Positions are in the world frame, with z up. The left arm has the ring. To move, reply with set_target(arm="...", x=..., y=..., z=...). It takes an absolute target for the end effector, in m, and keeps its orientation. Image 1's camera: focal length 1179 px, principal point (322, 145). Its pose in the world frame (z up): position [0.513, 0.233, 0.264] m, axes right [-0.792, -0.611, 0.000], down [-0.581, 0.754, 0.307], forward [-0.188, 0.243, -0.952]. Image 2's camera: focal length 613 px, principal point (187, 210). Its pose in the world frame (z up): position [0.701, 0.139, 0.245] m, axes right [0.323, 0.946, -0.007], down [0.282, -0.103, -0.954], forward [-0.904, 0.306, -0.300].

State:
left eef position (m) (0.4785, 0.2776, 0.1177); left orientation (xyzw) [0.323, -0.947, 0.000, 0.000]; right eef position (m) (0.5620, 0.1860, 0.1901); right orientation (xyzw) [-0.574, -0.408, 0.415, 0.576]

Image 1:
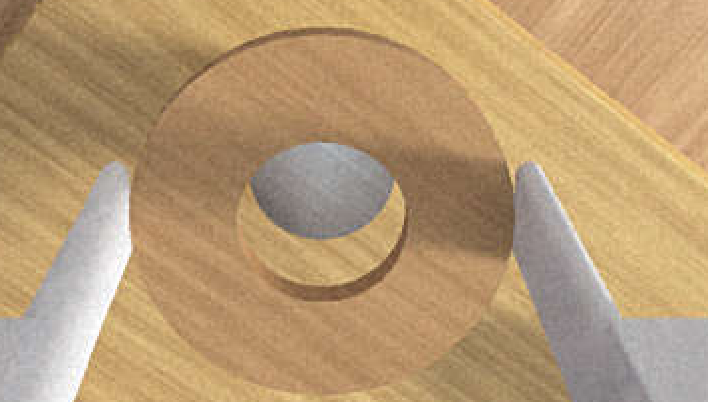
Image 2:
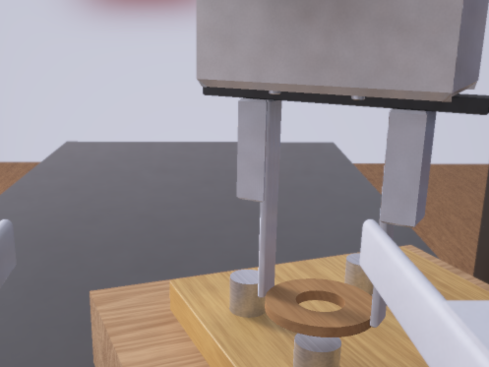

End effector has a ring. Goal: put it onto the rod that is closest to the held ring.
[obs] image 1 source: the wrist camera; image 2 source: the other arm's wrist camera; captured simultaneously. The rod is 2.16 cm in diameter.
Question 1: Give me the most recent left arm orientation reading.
[0.323, -0.947, 0.000, 0.000]
